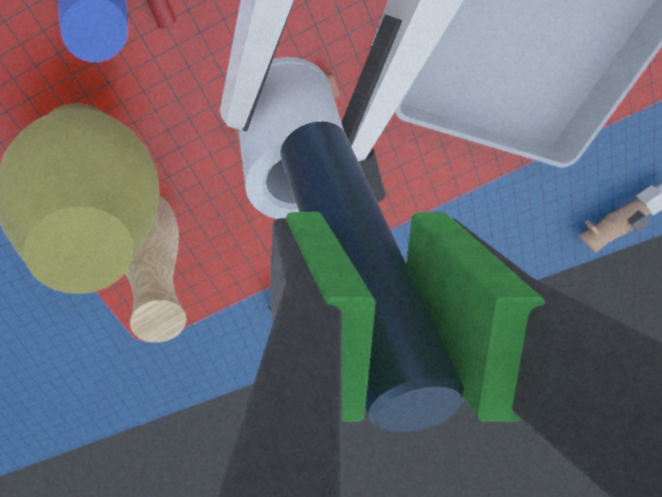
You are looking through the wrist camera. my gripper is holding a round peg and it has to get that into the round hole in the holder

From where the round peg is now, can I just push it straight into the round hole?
No. Tilt the round peg's tail end 5° left, pivoting on its tip. Shift the round peg 5 mm left and 14 mm away from the camera. Then push it straight in.
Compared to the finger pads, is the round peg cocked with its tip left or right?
left
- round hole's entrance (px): (300, 182)
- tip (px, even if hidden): (312, 145)
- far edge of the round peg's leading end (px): (317, 166)
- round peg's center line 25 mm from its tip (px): (339, 213)
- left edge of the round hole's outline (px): (267, 189)
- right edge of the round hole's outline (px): (334, 175)
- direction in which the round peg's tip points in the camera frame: [-0.10, -0.67, 0.73]
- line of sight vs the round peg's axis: 42°
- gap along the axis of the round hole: 3 mm
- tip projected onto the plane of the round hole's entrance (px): (311, 139)
